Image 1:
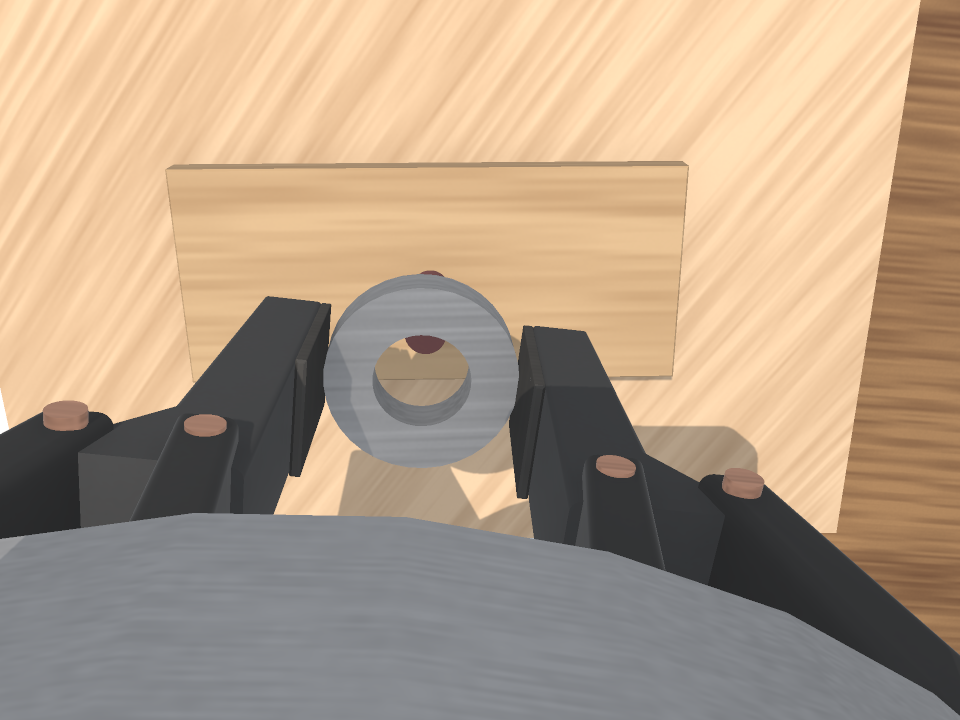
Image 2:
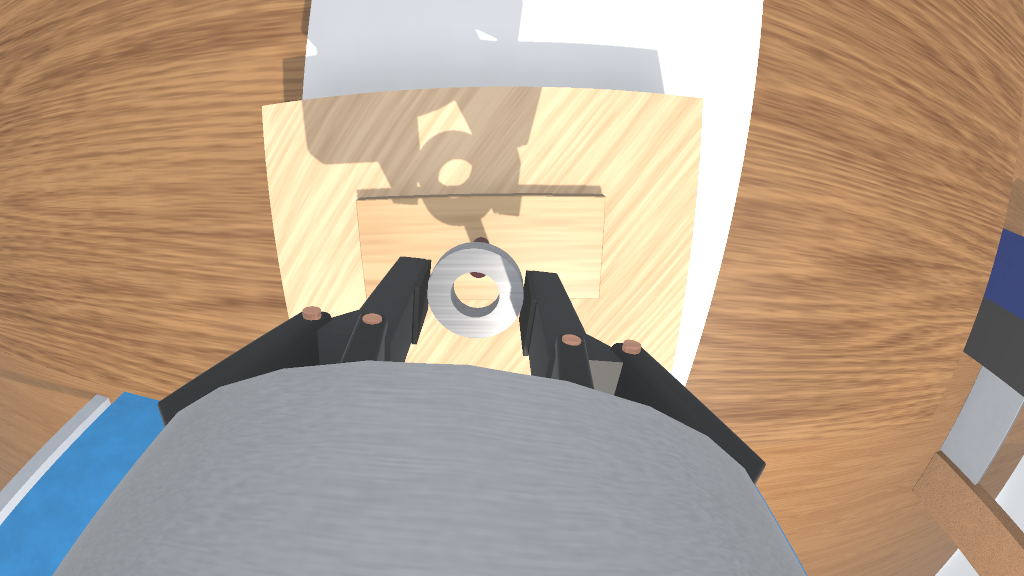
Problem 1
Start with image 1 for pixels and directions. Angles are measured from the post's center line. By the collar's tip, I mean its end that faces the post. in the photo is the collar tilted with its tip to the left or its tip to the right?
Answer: left
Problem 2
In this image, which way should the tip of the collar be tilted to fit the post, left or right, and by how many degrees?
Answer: Right, 3 degrees
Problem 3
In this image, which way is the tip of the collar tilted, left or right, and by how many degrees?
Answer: Left, 3 degrees
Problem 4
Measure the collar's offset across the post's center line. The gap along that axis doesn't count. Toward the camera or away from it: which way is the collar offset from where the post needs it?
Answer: Toward
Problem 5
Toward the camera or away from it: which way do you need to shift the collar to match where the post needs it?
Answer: Away
